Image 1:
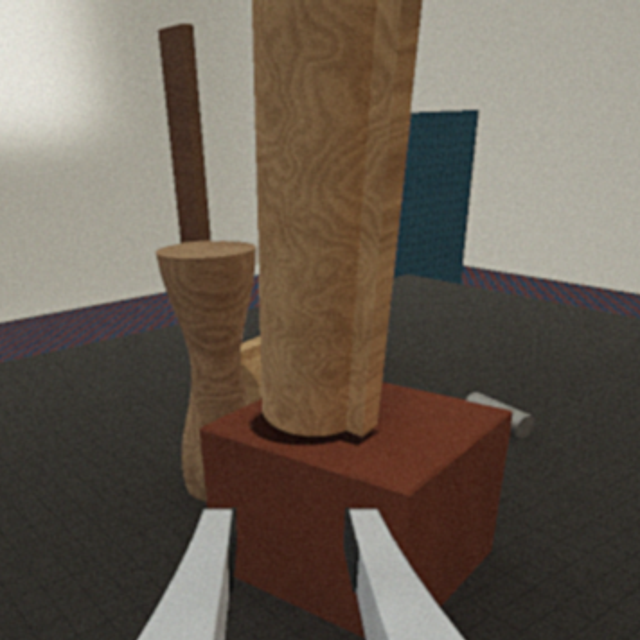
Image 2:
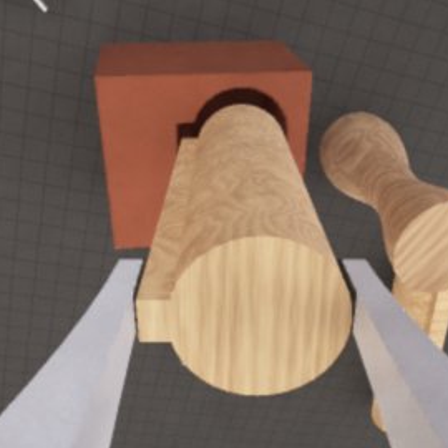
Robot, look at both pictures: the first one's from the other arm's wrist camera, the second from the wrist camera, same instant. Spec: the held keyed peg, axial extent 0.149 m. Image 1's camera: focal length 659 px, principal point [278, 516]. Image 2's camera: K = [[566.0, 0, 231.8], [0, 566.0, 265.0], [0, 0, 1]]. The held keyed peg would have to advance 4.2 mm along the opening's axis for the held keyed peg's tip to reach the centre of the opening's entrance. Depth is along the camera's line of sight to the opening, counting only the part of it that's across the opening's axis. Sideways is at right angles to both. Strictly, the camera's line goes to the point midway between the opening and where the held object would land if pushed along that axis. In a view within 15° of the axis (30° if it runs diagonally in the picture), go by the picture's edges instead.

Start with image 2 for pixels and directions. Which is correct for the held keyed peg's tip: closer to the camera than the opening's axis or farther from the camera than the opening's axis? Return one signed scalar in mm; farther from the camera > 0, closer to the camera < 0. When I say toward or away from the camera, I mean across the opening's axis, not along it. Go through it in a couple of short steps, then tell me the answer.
Image 2: tip at [241, 149], opening at [240, 136]
Image 1: tip at [313, 407], opening at [306, 421]
Let g be the gap along the axis, d the offset away from image 2's camera, and s the offset to the right in image 2
s ≈ -1.9 mm
In image 2 it looks 5.5 mm out along the axis: 0.37 g + 0.93 d + 0.01 s = 5.5
In image 1 it looks 5.3 mm out along the axis: 0.92 g + 0.38 d + 0.09 s = 5.3
Solving: g = 4.2 mm, d = 4.3 mm
Final answer: 4.3

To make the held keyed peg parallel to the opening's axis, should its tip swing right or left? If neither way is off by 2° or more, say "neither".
left

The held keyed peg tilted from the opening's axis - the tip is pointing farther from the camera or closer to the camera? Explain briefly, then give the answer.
Tip at [241, 149]
50 mm back along its center line: [244, 183]
If it were straight, that would be at [261, 197]
The difference has a component of 18.7 px closer to the camera
At about 2.37 px/mm, that's 18.7 / 2.37 = 7.9 mm
Its rear end leans asin(7.9 / 50) = 9° that way, so its tip points farther from the camera
Final answer: farther
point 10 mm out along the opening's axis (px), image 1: [305, 397]
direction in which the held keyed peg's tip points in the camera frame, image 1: [0.01, 0.75, 0.66]
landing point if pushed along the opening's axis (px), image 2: [239, 146]
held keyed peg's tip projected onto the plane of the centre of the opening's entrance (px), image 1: [313, 417]

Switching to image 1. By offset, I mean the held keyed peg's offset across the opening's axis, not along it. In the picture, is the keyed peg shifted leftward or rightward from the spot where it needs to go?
It's shifted rightward.
